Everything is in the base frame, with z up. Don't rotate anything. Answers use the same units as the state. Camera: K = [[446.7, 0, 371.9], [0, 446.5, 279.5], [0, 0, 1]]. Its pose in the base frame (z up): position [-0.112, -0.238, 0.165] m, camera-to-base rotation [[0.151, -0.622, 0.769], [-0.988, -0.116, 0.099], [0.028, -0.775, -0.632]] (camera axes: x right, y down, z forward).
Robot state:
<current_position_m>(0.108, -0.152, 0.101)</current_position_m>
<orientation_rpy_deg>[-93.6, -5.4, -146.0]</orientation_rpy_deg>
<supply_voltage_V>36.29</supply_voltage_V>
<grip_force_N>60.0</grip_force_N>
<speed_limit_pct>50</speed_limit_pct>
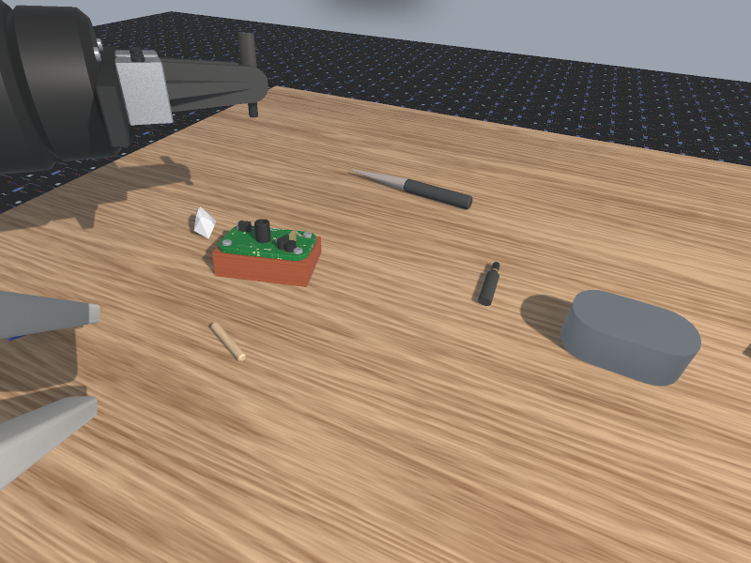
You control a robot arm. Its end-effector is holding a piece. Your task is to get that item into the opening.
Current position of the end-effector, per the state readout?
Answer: (0.108, -0.152, 0.101)
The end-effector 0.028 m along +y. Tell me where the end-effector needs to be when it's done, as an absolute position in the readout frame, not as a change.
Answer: (0.108, -0.124, 0.101)
